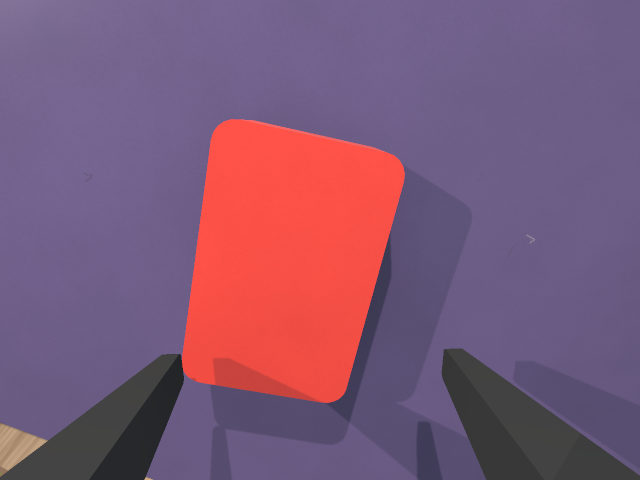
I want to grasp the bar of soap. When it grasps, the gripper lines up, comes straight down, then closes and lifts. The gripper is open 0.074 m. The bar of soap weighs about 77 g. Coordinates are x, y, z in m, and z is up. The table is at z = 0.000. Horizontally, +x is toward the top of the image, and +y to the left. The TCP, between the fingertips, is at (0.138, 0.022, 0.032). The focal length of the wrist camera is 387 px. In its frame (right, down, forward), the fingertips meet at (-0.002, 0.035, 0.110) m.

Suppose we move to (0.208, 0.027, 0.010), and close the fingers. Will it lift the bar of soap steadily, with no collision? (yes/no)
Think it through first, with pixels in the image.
Open fingertips: (163, 110) and (423, 108)
Their height above the table: 0.010 m
Way in: clear.
The fingers overlap it by 0.013 m from their tips.
They meet a corner or a slope.
That's too steep for friction to hold.
Answer: no
